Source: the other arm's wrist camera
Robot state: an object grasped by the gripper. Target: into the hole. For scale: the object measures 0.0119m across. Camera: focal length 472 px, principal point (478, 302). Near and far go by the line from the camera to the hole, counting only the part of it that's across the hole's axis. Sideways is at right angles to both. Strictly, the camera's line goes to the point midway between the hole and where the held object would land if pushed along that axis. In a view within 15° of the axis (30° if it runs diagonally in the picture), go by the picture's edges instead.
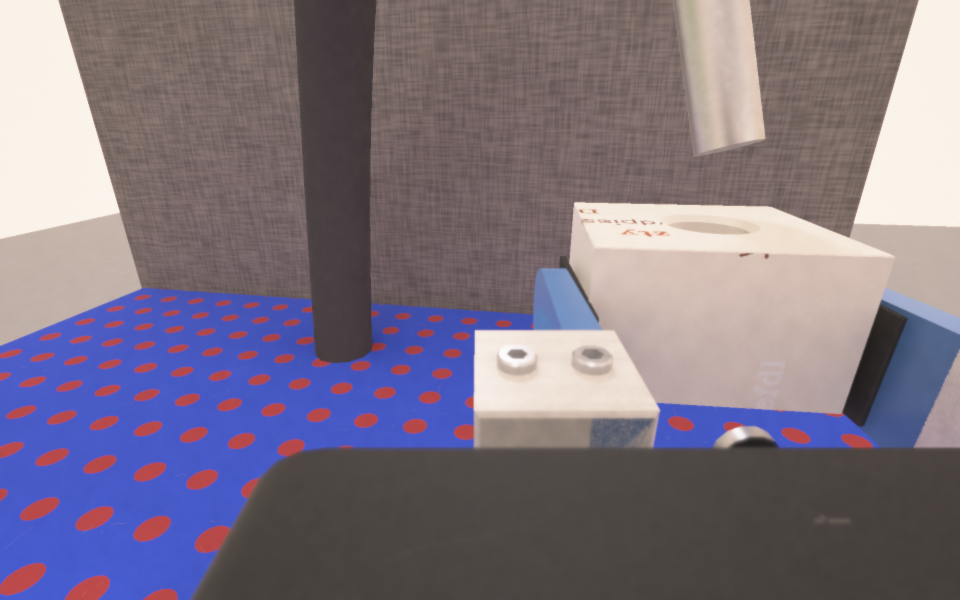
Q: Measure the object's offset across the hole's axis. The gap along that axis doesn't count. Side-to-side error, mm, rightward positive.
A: 0.9 mm
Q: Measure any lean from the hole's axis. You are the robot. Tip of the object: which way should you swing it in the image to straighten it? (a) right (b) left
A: b
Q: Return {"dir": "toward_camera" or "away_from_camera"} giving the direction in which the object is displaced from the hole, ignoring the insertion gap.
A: {"dir": "away_from_camera"}
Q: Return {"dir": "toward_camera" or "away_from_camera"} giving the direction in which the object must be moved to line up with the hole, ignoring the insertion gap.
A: {"dir": "toward_camera"}
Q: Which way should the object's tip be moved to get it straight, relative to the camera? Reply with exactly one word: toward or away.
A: away
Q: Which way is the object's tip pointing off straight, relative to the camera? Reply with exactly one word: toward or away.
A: toward
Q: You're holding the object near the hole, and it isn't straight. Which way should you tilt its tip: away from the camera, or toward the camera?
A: away
